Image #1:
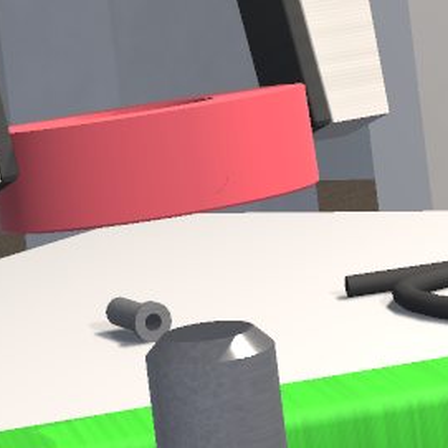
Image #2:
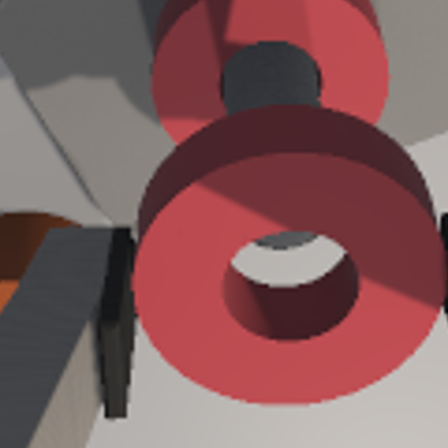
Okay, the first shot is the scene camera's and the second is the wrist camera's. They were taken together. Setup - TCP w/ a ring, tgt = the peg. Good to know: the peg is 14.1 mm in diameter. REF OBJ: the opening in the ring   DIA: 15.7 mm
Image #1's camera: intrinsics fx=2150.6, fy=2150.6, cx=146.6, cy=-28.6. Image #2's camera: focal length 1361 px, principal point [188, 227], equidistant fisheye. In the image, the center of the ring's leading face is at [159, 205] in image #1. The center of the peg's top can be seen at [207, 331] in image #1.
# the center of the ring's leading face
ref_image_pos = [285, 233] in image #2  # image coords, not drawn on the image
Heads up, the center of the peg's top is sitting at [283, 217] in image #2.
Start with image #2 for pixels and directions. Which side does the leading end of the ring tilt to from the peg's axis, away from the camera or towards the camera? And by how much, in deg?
away, 4°
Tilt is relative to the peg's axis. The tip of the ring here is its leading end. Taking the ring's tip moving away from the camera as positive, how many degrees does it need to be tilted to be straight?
-4°
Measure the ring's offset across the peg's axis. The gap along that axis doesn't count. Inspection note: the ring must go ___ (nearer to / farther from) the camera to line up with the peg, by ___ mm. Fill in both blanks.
Farther from, 8 mm
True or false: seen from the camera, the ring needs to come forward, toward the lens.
False
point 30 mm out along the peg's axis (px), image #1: [173, 55]
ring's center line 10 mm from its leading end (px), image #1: [145, 116]
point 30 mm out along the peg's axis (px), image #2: [297, 378]
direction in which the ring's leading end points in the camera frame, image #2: [0.01, -0.56, 0.83]
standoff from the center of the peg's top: 13 mm
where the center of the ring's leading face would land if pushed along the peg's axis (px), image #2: [280, 169]
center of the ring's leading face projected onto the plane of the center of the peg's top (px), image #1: [173, 322]
